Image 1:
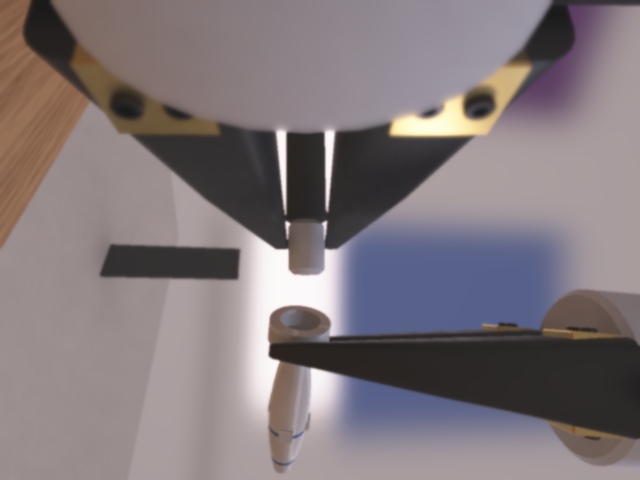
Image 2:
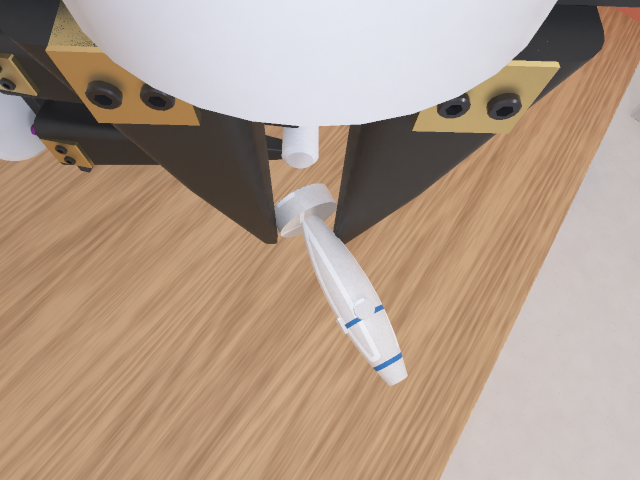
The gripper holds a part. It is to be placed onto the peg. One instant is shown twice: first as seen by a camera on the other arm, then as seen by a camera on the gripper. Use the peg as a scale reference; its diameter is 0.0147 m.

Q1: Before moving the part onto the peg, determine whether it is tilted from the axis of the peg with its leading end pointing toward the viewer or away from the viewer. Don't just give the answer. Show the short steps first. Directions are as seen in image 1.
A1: If it were straight, the part would be seen about 91° from end-on
It's seen about 120° from end-on
Its back end leans 120 - 91 = 29° away from the viewer, so its leading end points toward the viewer
=> Toward

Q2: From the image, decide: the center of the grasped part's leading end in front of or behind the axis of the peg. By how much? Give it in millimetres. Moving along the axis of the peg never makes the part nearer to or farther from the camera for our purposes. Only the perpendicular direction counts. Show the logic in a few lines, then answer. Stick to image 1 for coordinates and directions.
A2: Image 1: leading end at (300, 319), peg at (306, 274)
Image 2: leading end at (298, 201), peg at (300, 160)
Let g be the gap along the axis, d the offset away from image 1's camera, and s the offset to the right in image 1
s ≈ -2.5 mm
In image 1 it looks 17.3 mm out along the axis: 1.0 g + 0.08 d = 17.3
In image 2 it looks -0.1 mm across the axis (right is positive): 1.0 d - 0.01 s = -0.1
Solving: g = 17.3 mm, d = -0.1 mm
=> 0.1 mm in front

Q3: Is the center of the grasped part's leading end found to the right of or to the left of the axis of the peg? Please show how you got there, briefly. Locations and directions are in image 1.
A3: Leading end at (300, 319), peg at (306, 274)
Gap along the axis ≈ 17.4 mm
Pushed straight on, it lands at (300, 274)
Its miss has a component of 6.4 px to the left
Scale that way ≈ 2.54 px/mm
Offset = 6.4 / 2.54 = 2.5 mm
=> Left

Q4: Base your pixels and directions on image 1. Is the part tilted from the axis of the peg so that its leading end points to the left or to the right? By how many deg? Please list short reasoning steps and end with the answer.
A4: Leading end at (300, 319)
50 mm back along its center line: (287, 422)
If it were straight, that would be at (301, 457)
The difference has a component of 15.1 px to the left
At about 2.53 px/mm, that's 15.1 / 2.53 = 6.0 mm
Its back end leans asin(6.0 / 50) = 7° that way, so its leading end points to the right
=> 7° right
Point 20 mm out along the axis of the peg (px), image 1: (307, 326)
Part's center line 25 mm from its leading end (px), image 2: (329, 257)
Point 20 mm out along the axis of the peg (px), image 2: (299, 204)
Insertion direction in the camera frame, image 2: [0.00, -0.90, 0.43]
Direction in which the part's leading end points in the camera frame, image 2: [-0.47, -0.85, 0.25]
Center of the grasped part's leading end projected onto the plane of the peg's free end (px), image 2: (299, 164)
